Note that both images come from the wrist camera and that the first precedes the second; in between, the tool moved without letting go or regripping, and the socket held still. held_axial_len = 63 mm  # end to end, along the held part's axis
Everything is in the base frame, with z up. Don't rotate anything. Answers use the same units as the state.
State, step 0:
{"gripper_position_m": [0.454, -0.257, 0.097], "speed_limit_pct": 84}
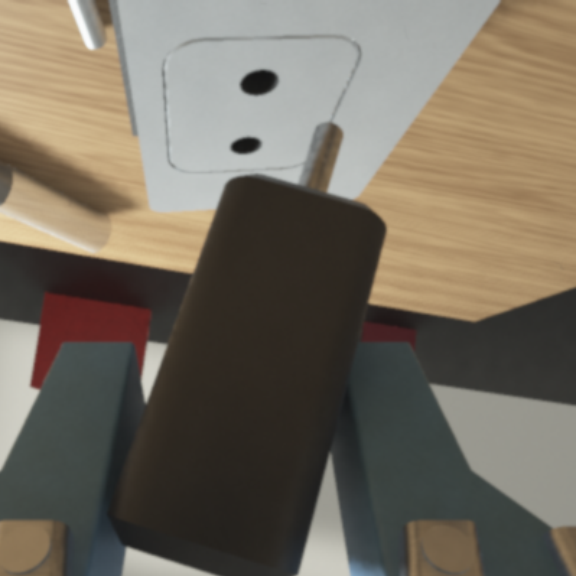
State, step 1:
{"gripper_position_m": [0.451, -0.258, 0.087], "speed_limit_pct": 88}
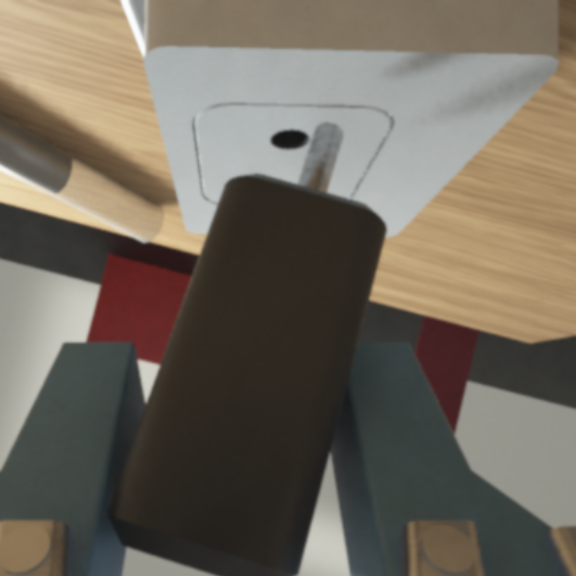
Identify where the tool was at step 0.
[0.454, -0.257, 0.097]
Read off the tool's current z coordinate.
0.087 m
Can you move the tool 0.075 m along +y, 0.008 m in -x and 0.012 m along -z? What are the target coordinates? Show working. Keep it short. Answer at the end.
Now at [0.451, -0.258, 0.087]
Move by [-0.008, 0.075, -0.012]
x: 0.451 - 0.008 = 0.443
y: -0.258 + 0.075 = -0.183
z: 0.087 - 0.012 = 0.075
So: [0.443, -0.183, 0.075]
